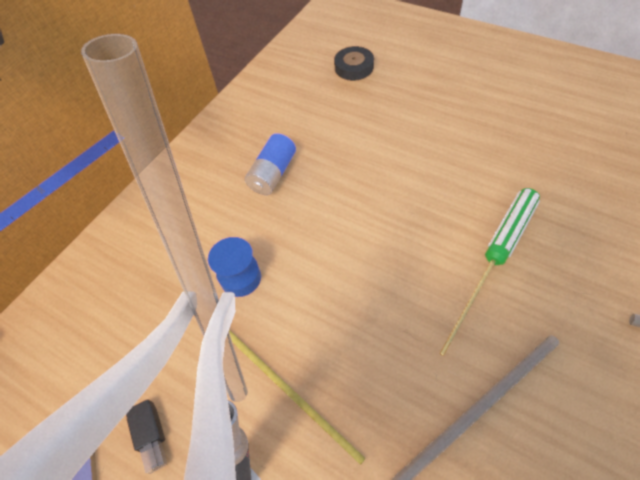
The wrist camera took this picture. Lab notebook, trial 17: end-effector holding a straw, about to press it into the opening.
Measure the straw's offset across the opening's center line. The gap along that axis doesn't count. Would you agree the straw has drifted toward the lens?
No

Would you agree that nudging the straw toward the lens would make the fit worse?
No

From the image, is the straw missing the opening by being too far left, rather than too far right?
No

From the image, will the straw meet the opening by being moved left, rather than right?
Yes

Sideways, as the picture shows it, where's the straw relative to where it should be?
Too far right

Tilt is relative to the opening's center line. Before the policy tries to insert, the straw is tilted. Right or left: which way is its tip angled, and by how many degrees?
Right, 5 degrees

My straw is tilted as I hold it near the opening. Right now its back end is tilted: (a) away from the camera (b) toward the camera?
b

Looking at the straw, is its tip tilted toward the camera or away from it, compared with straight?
away

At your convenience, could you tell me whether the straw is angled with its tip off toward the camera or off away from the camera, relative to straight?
Away
